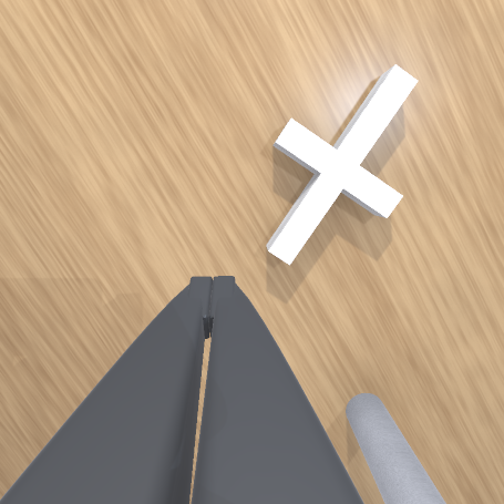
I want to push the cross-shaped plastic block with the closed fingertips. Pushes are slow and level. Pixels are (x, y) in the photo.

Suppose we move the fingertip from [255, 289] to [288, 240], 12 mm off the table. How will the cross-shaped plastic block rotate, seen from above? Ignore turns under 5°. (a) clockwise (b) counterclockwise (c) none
c
